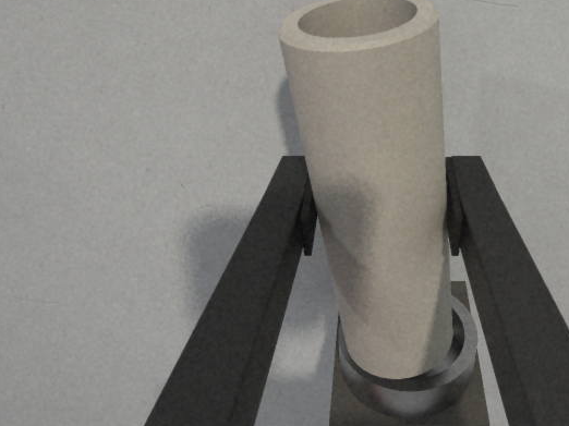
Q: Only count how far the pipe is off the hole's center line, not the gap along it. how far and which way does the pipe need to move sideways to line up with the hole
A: 2.9 mm right
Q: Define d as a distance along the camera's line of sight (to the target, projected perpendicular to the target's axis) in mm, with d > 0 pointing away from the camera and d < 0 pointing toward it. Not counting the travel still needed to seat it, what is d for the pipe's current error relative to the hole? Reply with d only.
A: -4.1
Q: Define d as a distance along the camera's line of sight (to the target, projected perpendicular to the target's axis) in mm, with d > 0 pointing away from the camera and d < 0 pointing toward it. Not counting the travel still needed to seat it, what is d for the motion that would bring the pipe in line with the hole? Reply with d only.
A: 4.1
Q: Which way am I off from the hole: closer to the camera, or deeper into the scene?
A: Closer to the camera.
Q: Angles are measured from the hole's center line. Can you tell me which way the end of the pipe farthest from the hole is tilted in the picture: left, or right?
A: Left
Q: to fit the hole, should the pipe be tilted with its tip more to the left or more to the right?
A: left
